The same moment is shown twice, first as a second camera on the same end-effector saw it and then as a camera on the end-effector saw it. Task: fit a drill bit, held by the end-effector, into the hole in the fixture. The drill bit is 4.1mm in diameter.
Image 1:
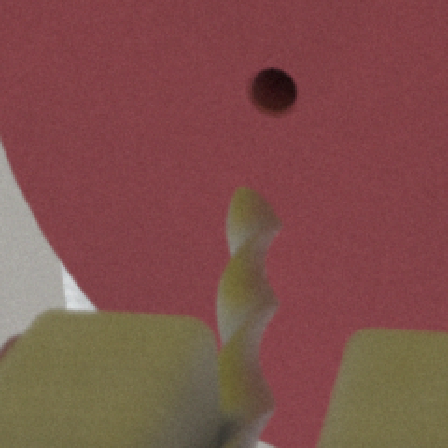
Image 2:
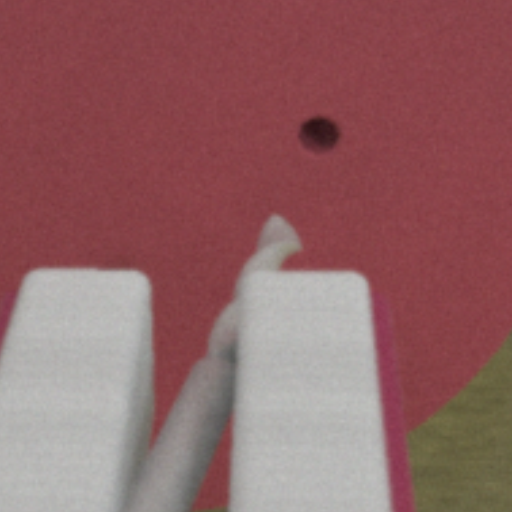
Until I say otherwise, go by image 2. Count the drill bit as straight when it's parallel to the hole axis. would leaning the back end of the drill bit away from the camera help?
yes
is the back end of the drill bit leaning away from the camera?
no
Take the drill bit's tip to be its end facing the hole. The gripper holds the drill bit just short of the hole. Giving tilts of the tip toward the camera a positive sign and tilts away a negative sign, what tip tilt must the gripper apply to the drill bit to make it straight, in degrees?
+6°
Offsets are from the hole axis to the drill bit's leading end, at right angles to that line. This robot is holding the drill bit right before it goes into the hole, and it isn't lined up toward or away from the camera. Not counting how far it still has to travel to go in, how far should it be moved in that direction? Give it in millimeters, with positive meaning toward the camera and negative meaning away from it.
-1 mm
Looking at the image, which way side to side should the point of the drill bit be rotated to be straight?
Left
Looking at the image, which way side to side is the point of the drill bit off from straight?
Right
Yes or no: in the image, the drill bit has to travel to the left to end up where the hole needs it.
No
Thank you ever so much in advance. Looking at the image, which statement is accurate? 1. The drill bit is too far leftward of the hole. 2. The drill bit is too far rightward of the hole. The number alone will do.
1
